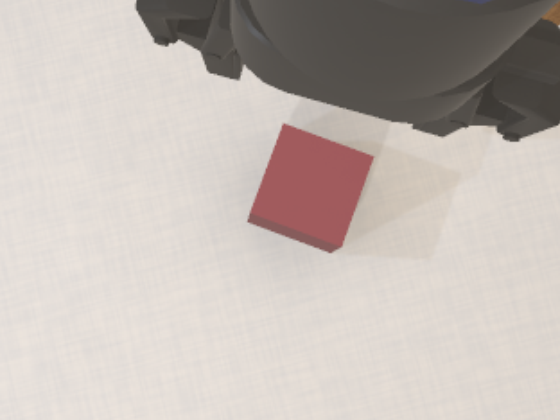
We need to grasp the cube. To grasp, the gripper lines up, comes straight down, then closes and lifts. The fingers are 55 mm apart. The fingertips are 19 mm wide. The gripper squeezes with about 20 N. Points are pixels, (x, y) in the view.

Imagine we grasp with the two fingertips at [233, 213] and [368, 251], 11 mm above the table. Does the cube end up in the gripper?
Yes
